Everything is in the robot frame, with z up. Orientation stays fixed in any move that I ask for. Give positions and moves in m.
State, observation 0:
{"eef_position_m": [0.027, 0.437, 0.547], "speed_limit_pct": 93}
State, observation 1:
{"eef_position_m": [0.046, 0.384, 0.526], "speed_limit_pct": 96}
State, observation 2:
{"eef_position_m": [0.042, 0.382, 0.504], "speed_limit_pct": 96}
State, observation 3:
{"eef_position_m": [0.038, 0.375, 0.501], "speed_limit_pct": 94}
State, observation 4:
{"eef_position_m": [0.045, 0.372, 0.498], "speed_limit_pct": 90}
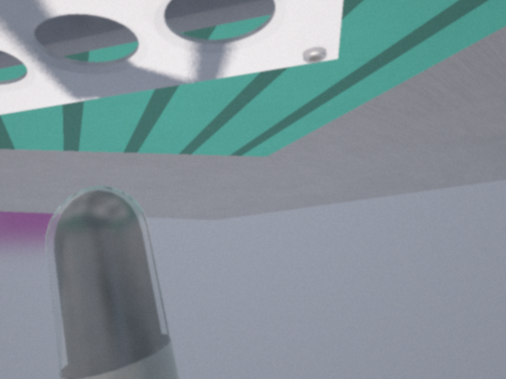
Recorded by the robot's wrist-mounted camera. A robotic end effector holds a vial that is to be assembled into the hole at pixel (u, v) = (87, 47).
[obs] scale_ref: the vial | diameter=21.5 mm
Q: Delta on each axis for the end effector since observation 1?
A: [-0.001, -0.012, -0.028]

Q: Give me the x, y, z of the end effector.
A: [0.045, 0.372, 0.498]

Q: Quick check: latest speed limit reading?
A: 90%

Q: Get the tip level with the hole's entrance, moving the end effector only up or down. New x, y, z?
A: [0.045, 0.372, 0.470]
